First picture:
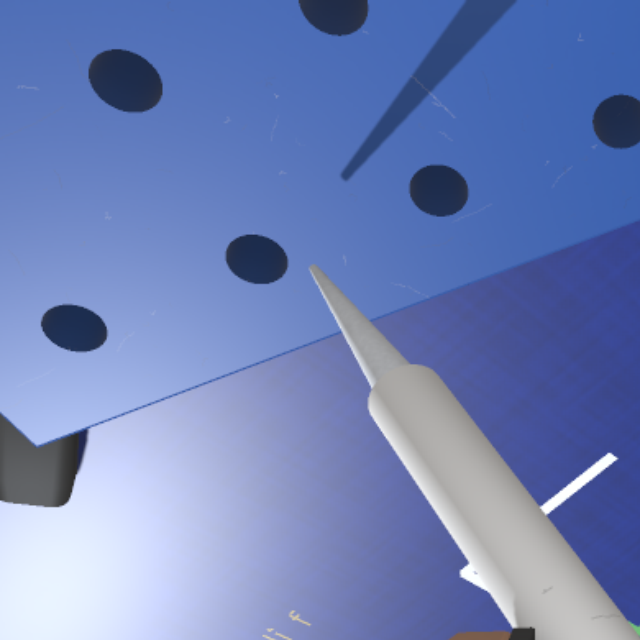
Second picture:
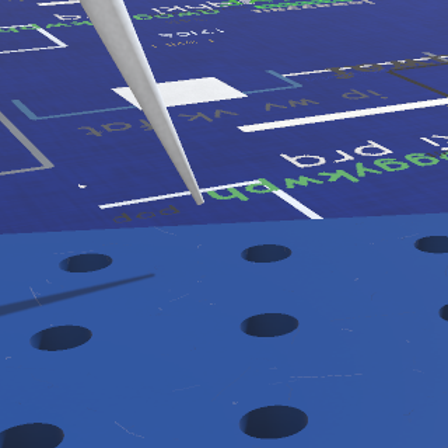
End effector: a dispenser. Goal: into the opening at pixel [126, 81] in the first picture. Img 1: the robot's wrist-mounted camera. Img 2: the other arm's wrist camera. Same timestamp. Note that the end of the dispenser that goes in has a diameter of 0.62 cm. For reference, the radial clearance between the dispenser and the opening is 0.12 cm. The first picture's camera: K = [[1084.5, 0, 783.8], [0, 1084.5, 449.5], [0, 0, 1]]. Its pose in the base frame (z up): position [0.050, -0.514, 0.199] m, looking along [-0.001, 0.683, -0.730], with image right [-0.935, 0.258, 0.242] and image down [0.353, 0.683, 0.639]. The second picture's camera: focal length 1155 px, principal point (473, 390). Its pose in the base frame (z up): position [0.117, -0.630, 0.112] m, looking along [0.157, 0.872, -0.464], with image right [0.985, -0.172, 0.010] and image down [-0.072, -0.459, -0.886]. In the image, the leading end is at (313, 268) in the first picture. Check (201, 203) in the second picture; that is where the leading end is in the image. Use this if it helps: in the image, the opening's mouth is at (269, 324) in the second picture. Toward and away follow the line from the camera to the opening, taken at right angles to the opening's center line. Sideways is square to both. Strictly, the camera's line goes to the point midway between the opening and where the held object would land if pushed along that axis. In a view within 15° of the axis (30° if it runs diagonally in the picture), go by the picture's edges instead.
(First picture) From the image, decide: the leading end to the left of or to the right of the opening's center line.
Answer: right

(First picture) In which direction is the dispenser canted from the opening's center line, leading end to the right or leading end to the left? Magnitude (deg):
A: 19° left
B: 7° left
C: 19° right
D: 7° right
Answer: A

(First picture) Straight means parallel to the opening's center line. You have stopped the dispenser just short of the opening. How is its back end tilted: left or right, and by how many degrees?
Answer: Right, 19°

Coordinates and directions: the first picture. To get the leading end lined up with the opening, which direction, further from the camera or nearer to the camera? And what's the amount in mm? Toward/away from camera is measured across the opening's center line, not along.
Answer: nearer, 13 mm

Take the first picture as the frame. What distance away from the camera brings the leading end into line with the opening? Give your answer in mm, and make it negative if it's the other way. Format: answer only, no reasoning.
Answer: -13

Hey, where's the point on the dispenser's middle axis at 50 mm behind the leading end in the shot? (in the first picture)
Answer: (448, 456)

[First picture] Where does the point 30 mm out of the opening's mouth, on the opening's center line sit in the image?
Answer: (72, 185)

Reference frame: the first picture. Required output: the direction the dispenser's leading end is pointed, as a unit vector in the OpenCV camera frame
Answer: [-0.58, -0.54, 0.61]

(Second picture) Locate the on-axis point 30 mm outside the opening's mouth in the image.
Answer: (253, 122)

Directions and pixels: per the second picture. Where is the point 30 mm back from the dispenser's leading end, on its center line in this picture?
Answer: (114, 26)

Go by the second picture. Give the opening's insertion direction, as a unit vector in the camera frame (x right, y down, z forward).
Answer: [-0.01, 0.89, 0.46]

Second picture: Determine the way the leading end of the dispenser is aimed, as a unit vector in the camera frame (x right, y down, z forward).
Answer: [0.35, 0.85, 0.39]

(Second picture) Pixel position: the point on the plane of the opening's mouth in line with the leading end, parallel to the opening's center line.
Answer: (206, 256)

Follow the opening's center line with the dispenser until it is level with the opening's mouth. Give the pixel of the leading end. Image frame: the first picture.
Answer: (318, 236)
